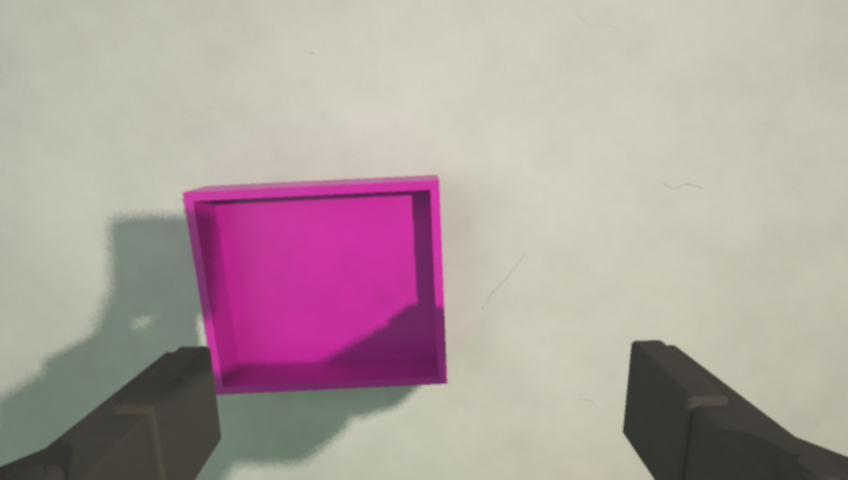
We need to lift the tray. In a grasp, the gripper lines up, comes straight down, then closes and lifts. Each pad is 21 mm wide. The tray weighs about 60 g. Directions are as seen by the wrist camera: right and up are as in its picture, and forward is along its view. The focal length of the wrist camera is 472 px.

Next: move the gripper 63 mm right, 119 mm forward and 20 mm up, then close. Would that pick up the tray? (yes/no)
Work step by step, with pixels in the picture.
Open fingertips: (456, 271) and (651, 269)
Their height above the table: 12 mm
Way in: a finger hits the tray at (443, 303).
Answer: no
